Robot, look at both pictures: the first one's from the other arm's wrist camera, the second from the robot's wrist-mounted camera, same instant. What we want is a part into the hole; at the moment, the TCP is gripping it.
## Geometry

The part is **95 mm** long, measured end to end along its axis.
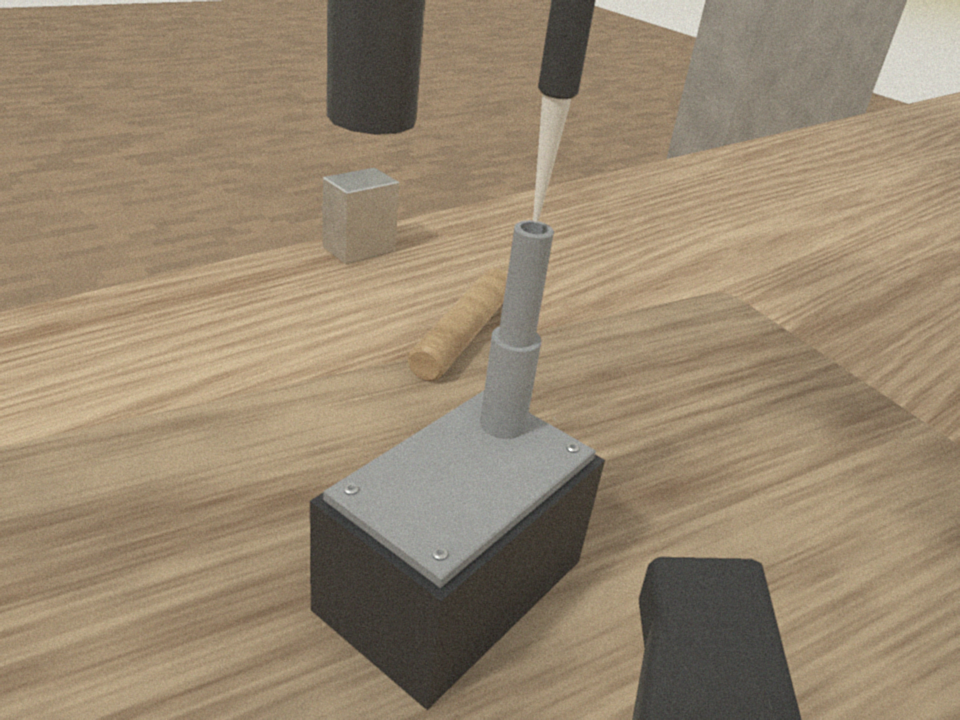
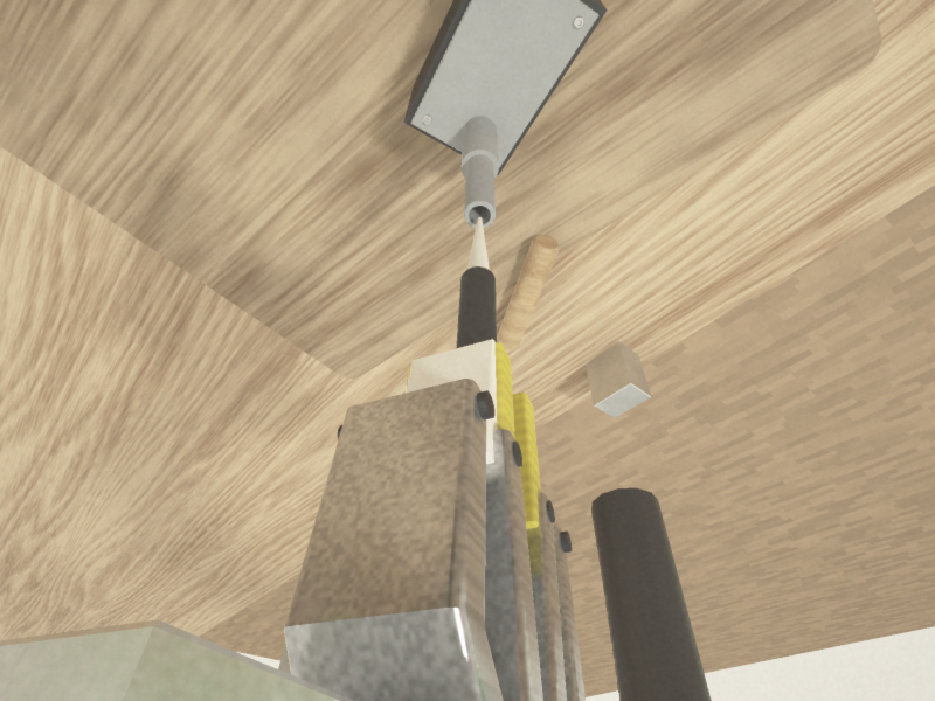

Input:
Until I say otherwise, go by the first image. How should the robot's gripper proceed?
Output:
It's lined up and straight, so slide it straight in.

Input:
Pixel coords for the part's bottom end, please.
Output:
(535, 220)

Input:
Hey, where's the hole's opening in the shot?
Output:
(534, 228)

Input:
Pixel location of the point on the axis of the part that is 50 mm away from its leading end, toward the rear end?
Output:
(567, 33)

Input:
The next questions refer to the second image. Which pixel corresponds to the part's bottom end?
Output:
(479, 219)

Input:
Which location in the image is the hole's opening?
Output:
(479, 215)

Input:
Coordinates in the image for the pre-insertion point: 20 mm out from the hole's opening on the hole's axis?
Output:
(479, 248)

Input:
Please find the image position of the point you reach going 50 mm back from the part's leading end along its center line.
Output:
(477, 310)

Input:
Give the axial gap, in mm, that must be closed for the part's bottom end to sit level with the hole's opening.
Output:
2 mm

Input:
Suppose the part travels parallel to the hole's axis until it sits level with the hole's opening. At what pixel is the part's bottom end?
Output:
(479, 215)

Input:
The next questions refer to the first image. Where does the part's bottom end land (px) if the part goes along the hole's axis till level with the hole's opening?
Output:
(534, 228)

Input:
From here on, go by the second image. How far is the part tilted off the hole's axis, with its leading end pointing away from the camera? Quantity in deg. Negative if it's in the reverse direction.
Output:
+2

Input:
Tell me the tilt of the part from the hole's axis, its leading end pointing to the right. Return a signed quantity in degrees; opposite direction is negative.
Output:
+1
